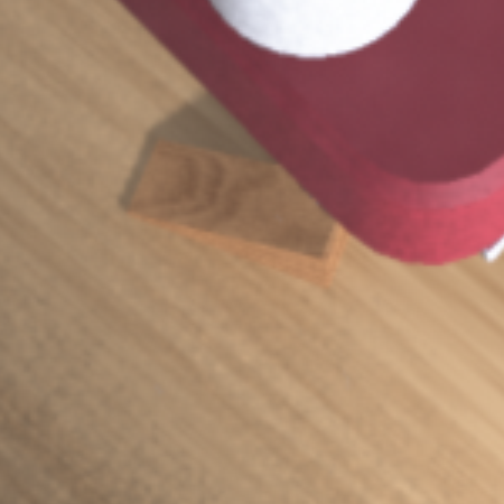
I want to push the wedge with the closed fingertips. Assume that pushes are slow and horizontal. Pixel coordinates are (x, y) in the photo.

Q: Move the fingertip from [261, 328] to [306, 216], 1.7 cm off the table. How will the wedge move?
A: It slides, and turns counterclockwise by about 25° (seen from above).
